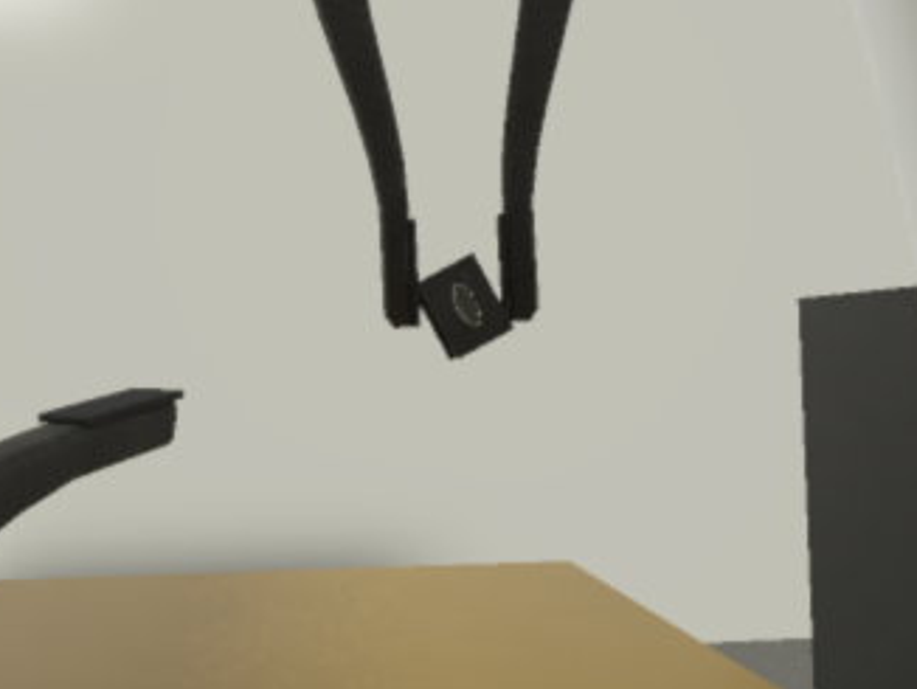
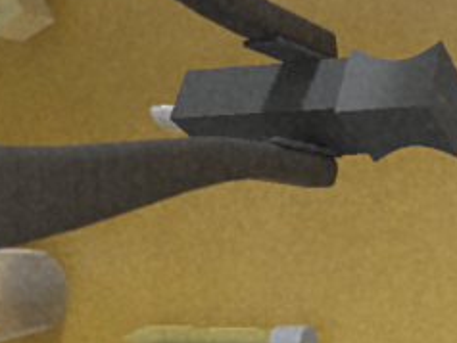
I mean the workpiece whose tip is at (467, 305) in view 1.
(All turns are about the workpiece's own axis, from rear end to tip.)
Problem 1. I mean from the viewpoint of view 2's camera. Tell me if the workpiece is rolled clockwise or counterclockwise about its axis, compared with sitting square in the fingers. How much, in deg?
Clockwise, 25°
